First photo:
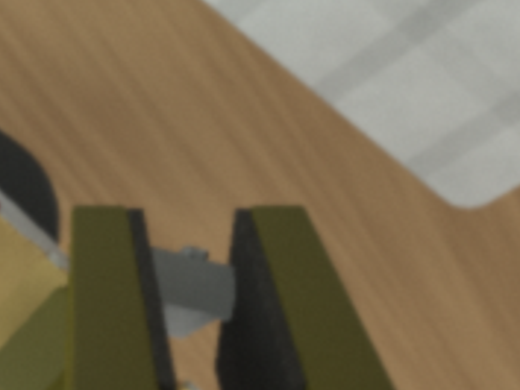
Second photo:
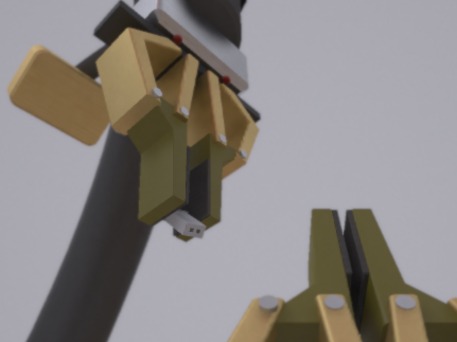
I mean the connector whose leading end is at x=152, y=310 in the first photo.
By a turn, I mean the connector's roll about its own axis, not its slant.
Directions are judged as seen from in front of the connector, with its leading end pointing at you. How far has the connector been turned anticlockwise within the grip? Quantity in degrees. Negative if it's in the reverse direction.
13.5

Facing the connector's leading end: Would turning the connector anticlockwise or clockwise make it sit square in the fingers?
clockwise

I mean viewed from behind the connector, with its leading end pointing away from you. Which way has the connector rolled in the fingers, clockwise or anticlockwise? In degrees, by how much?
clockwise, 13.5°

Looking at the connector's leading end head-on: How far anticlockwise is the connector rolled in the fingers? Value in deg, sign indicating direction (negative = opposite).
13.5

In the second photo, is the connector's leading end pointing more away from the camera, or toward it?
toward
